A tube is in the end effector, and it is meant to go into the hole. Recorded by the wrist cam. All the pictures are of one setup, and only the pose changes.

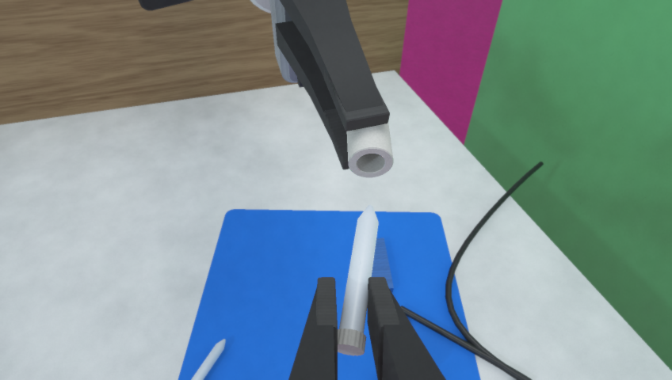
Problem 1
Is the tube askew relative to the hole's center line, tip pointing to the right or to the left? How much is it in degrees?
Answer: 11° right
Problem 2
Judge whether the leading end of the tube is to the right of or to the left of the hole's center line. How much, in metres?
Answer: 0.0017 m left
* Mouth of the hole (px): (370, 163)
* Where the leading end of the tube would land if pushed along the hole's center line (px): (368, 186)

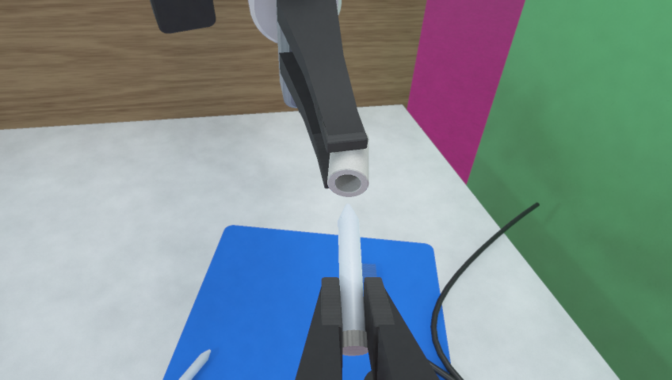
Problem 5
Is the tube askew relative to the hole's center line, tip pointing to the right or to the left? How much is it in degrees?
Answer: 4° left
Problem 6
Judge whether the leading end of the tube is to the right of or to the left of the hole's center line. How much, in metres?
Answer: 0.0005 m right
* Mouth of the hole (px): (347, 184)
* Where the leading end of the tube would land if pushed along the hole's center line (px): (349, 181)

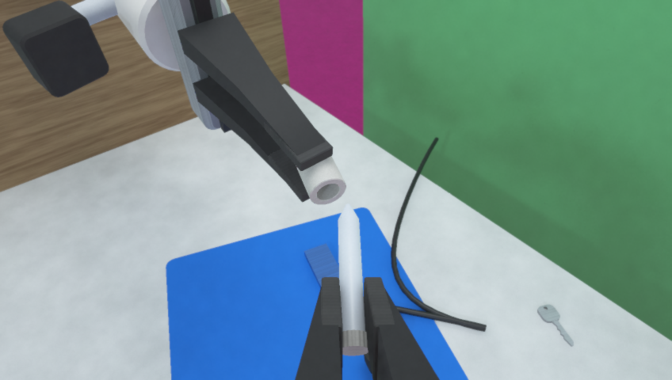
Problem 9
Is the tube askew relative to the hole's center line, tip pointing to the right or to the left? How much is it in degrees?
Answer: 19° right
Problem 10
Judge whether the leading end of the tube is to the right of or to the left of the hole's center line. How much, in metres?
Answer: 0.0054 m right
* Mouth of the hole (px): (328, 192)
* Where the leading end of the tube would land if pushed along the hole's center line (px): (330, 170)

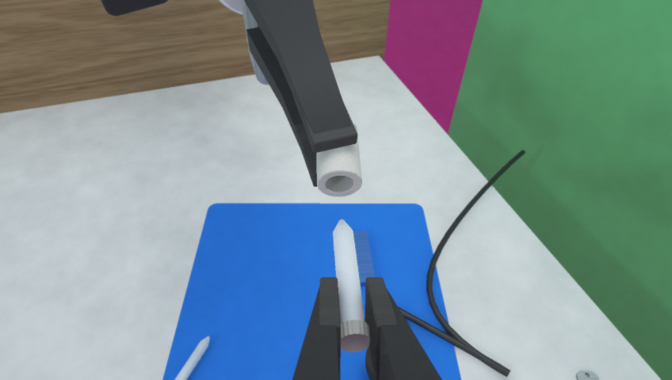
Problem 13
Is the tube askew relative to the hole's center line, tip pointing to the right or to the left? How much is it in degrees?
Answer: 2° left
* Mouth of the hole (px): (339, 184)
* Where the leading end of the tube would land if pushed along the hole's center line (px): (341, 210)

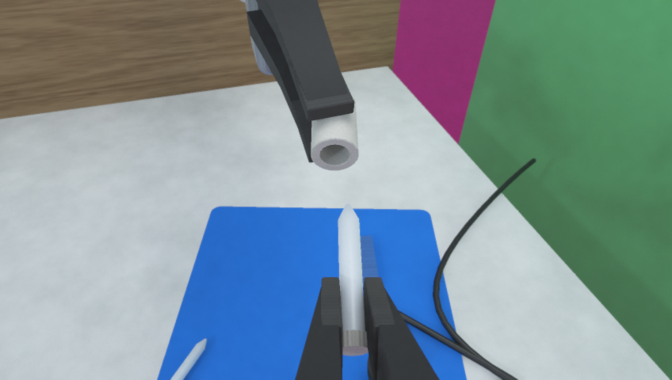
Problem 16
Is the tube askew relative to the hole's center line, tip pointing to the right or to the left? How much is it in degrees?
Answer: 0°
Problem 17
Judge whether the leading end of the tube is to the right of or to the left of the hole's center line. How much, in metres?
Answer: 0.0047 m right
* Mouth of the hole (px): (334, 155)
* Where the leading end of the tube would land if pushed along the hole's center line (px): (347, 192)

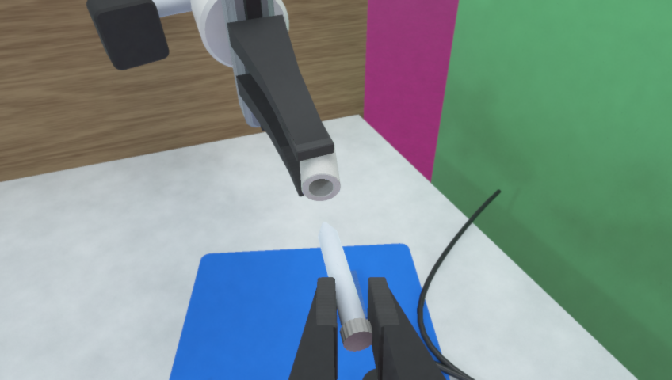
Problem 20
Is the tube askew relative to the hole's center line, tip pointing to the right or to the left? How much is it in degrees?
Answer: 7° left
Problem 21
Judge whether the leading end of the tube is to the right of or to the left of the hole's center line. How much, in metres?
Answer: 0.0002 m left
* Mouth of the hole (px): (321, 188)
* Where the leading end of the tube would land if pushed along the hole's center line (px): (321, 190)

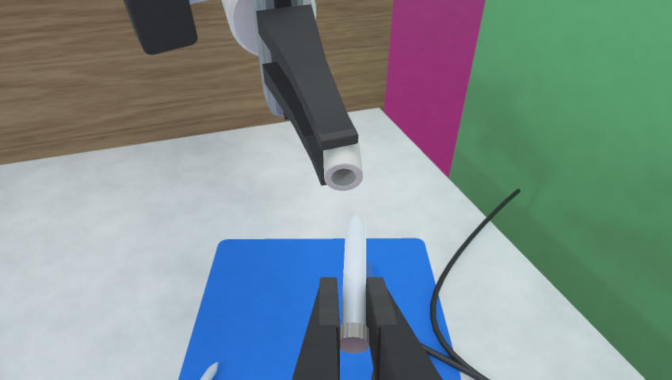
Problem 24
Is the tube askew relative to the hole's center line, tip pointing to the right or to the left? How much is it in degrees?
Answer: 5° right
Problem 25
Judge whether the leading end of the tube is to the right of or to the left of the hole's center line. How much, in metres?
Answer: 0.0040 m right
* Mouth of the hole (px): (343, 178)
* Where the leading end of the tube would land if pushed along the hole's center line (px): (352, 177)

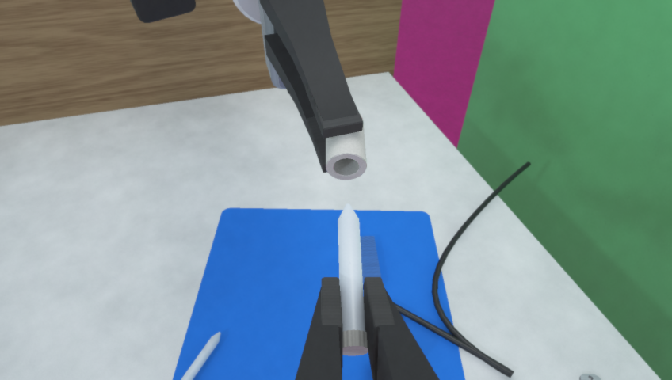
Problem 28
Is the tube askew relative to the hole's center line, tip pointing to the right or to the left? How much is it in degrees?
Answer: 0°
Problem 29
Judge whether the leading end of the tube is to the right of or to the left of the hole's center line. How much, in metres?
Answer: 0.0000 m
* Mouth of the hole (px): (346, 167)
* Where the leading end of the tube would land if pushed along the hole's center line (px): (346, 167)
